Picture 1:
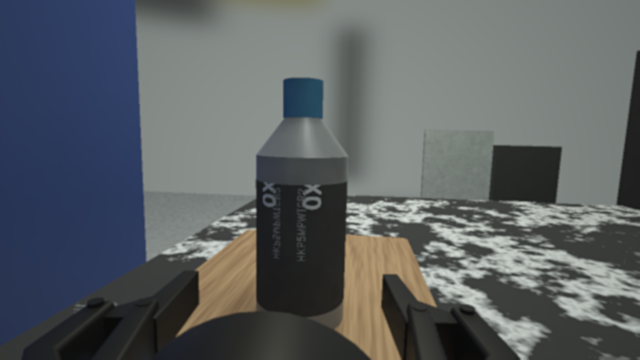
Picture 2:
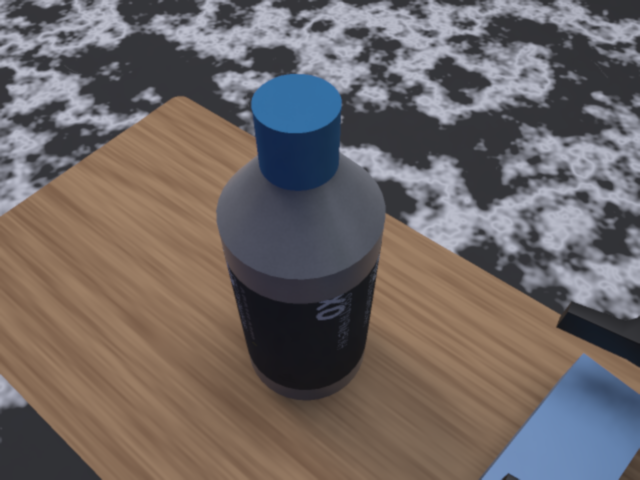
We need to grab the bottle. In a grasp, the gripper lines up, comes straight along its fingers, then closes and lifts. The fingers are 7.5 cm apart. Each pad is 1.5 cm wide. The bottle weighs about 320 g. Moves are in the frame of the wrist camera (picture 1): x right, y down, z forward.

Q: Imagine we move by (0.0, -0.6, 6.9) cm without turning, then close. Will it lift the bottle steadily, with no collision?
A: No

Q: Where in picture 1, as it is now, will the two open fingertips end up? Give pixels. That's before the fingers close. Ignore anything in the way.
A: (239, 242) and (361, 244)

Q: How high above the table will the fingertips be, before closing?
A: 6.7 cm
